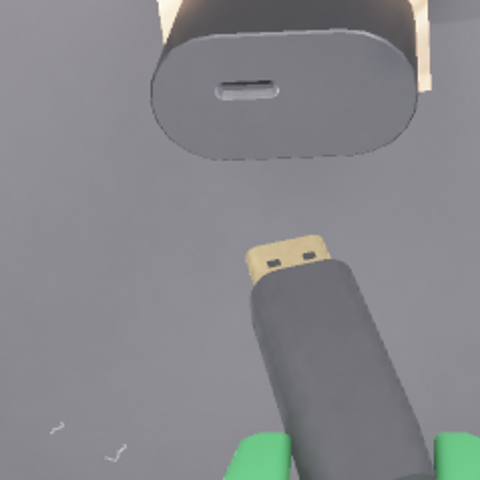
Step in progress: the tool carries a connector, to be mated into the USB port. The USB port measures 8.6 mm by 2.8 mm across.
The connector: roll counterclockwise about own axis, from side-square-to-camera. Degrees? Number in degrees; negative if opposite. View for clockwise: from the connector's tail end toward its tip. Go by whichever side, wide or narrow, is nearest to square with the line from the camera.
-14.3
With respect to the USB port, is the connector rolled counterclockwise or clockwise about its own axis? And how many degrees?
clockwise, 3.3°
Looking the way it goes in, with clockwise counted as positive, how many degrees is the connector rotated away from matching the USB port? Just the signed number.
+3.3
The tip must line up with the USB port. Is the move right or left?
left
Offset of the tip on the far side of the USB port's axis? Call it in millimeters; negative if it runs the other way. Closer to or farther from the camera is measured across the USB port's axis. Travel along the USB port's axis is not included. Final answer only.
-3.3
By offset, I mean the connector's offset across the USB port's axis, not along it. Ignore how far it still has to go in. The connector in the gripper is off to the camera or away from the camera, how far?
To the camera, 3.3 mm.
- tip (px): (284, 248)
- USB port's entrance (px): (246, 90)
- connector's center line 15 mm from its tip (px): (322, 350)
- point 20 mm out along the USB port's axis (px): (226, 179)
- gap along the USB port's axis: 34.7 mm
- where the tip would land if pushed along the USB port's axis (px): (307, 78)
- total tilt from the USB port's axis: 18.5°
